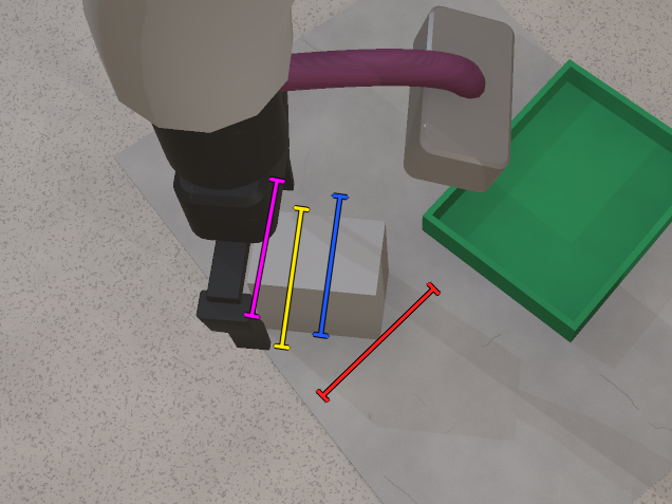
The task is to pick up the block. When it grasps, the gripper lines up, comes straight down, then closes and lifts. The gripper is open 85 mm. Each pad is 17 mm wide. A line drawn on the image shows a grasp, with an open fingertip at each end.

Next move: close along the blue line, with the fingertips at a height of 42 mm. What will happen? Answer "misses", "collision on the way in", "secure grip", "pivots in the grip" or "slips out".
secure grip
